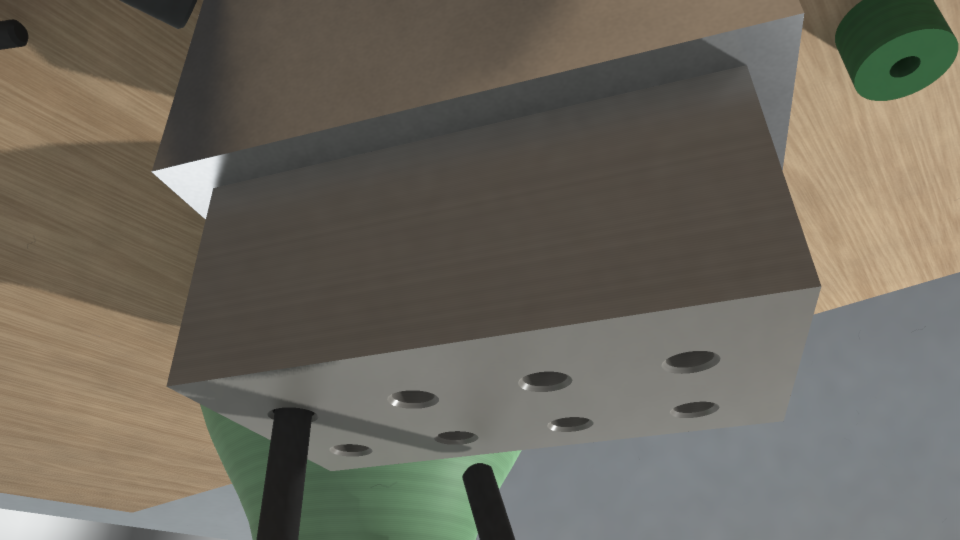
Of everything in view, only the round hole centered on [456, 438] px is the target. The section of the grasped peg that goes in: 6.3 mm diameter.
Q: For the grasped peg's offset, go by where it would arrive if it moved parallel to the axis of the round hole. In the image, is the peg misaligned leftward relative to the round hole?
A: No
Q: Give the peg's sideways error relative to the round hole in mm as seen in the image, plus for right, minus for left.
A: +3.9 mm
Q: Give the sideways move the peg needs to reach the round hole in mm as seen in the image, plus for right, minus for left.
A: -3.9 mm
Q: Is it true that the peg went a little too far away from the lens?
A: Yes
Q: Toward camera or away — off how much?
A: 9.7 mm away from the camera.
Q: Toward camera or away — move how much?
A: 9.7 mm toward the camera.
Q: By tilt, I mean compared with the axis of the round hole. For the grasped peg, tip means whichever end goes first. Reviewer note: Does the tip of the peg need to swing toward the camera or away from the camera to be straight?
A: The tip needs to swing 17° toward the camera.
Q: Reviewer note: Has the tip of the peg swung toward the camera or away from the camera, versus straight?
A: The tip has swung 17° away from the camera.
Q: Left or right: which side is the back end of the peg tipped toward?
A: Right
